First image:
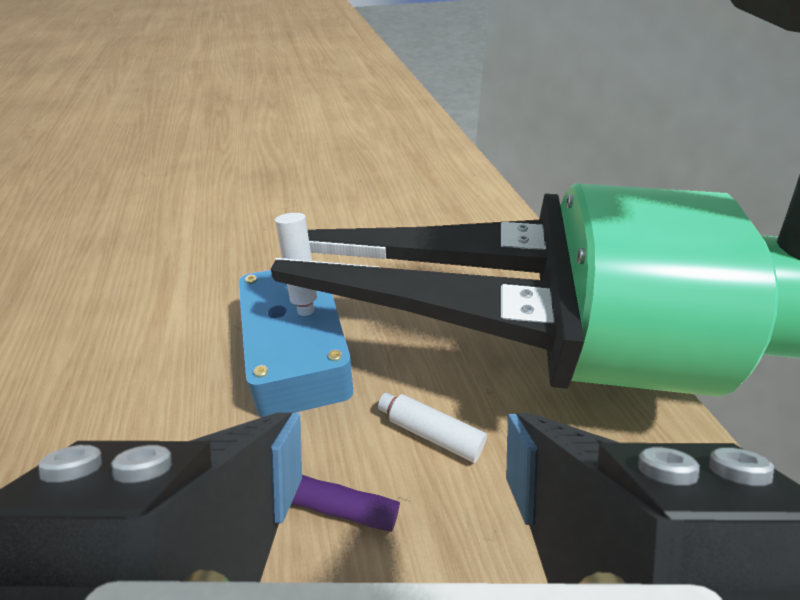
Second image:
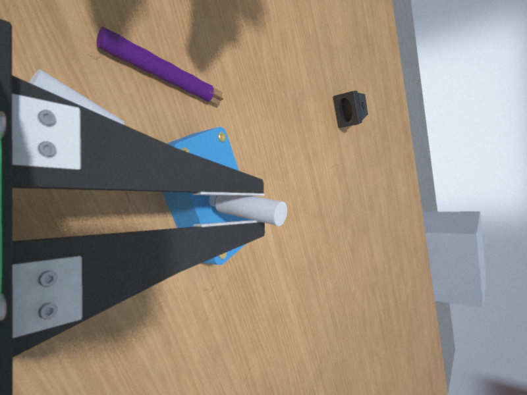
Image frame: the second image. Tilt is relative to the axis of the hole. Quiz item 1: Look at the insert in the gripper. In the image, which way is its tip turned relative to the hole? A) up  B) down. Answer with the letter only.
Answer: A

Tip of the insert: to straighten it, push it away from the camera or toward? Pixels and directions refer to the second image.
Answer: Away

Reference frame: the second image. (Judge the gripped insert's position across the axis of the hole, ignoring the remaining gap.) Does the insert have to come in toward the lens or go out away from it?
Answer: out

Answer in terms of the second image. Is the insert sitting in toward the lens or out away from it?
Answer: in
